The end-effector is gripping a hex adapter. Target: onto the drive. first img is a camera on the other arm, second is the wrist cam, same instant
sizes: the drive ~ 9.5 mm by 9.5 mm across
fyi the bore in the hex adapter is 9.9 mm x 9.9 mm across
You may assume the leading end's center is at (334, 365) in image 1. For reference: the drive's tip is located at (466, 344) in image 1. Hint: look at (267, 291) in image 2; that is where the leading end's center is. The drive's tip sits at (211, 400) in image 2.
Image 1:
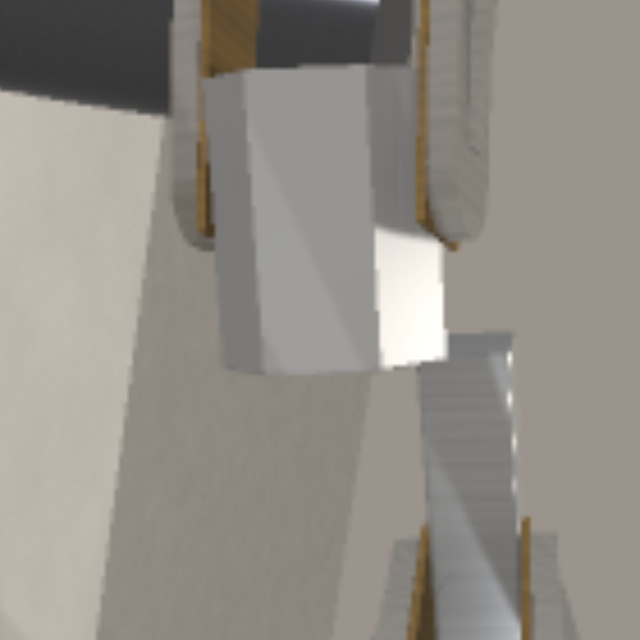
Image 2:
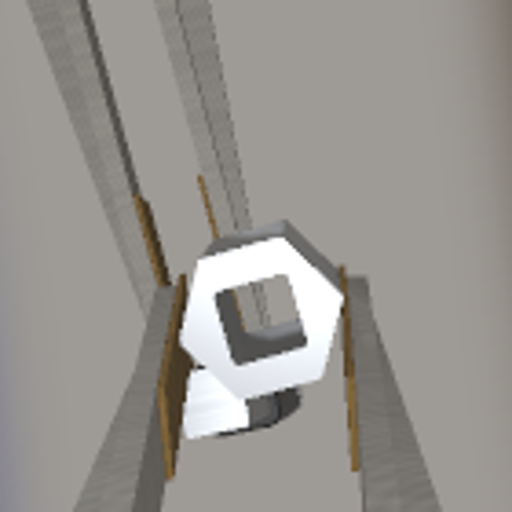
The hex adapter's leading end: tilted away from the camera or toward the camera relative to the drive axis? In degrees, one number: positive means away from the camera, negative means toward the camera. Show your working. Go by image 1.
If it were straight, the hex adapter would be seen about 75° from end-on
It's seen about 85° from end-on
Its back end leans 85 - 75 = 10° away from the camera, so its leading end points toward the camera
Final answer: -10
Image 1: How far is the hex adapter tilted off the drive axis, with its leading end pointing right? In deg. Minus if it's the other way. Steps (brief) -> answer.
Leading end at (334, 365)
20 mm back along its center line: (321, 153)
If it were straight, that would be at (315, 155)
The difference has a component of 4.4 px right
At about 10.71 px/mm, that's 4.4 / 10.71 = 0.4 mm
Its back end leans asin(0.4 / 20) = 1° that way, so its leading end points left
Final answer: -1
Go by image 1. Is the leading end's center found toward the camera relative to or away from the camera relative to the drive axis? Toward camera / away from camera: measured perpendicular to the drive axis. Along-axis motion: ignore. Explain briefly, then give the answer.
Leading end at (334, 365), drive at (466, 344)
Gap along the axis ≈ 1.8 mm
Pushed straight on, it lands at (336, 383)
Its miss has a component of 30.3 px toward the camera
Scale that way ≈ 2.56 px/mm
Offset = 30.3 / 2.56 = 11.8 mm
Final answer: toward
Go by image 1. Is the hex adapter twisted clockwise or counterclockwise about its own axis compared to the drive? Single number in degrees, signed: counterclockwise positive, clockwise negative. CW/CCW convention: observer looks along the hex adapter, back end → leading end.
3
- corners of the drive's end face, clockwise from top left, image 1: (425, 334), (514, 331), (508, 354), (415, 357)
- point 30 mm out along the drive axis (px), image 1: (447, 42)
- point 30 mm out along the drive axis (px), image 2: (184, 407)
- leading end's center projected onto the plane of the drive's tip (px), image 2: (268, 292)
